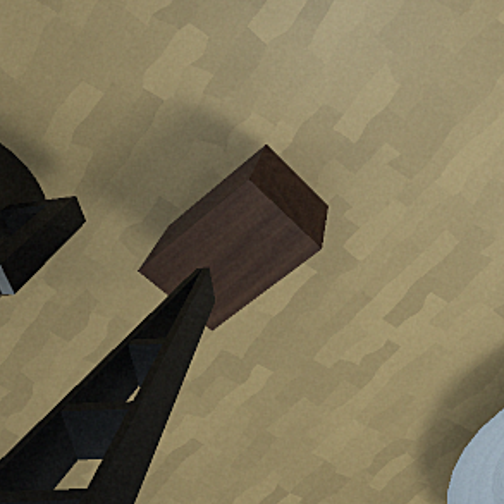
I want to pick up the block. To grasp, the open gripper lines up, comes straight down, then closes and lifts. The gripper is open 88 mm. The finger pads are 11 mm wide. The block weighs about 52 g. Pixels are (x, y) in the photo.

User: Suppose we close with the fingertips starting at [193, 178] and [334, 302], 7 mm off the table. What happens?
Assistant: It's held firmly, and lifts cleanly.
